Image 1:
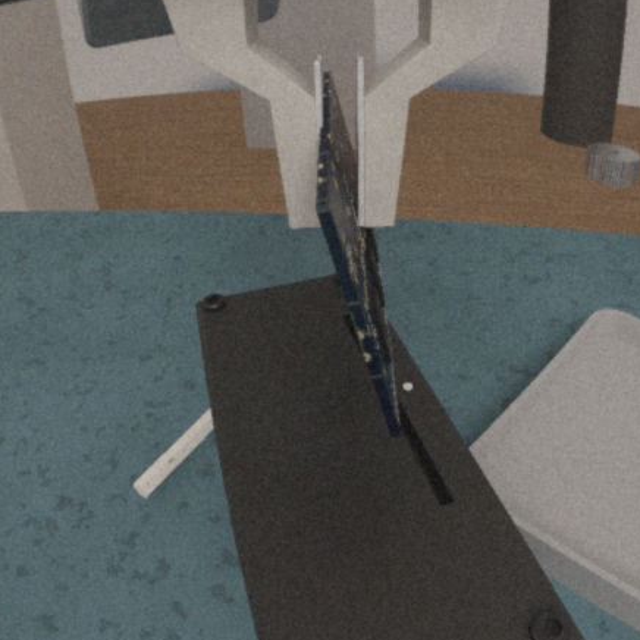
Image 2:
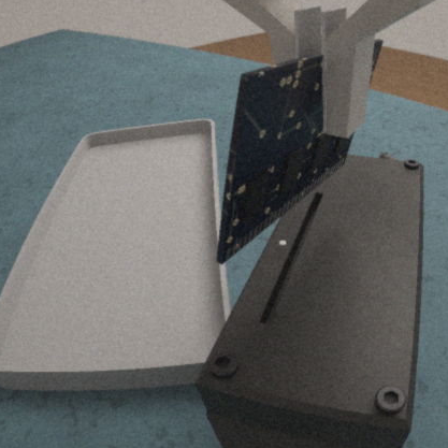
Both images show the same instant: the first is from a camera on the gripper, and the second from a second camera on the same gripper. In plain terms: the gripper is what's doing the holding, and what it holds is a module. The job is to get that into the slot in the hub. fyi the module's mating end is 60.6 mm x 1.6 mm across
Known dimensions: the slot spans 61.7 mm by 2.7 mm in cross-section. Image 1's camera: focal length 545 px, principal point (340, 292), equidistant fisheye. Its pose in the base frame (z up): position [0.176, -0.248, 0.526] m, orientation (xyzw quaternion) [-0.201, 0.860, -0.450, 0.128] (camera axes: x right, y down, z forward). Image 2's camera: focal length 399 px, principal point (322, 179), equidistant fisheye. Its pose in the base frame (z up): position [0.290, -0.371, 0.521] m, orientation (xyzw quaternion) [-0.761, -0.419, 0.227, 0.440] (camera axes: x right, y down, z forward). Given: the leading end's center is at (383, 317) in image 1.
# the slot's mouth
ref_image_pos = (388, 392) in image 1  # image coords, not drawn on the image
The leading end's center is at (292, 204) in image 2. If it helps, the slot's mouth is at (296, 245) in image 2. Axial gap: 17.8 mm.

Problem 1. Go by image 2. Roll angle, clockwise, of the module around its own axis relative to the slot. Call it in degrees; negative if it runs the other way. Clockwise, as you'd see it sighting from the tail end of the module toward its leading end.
17
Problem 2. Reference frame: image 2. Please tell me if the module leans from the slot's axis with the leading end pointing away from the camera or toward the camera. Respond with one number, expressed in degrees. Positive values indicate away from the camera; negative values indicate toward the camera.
4
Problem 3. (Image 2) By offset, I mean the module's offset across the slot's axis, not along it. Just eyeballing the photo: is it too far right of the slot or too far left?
It's too far left.
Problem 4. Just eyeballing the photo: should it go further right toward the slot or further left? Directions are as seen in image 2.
It should go further right.
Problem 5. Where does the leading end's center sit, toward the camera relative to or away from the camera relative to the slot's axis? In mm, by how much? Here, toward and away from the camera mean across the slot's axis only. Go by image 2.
Toward, 3.5 mm
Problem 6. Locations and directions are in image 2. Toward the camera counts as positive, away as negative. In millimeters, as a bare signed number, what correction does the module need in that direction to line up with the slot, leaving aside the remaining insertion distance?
-3.5
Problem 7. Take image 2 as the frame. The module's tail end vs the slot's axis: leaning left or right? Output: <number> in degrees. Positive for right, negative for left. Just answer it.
12
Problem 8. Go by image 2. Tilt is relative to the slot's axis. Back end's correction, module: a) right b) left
b
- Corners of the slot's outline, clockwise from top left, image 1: (341, 314), (351, 312), (454, 500), (441, 504)
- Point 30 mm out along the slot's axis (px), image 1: (391, 275)
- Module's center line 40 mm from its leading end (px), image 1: (330, 135)
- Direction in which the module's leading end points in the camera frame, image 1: [0.26, 0.76, 0.59]
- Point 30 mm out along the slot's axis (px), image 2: (295, 158)
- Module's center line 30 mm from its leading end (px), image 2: (318, 104)
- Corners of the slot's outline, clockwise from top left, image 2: (315, 192), (322, 193), (269, 323), (259, 321)
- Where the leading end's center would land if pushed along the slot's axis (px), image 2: (293, 253)
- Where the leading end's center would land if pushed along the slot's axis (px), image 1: (382, 381)
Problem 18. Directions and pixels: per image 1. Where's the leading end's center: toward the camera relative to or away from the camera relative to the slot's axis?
Away
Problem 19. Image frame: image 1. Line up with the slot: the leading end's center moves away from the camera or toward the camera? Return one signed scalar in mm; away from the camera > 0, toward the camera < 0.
-3.4
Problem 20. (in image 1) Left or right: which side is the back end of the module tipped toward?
Left
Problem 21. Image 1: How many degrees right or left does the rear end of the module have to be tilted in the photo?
12° right.
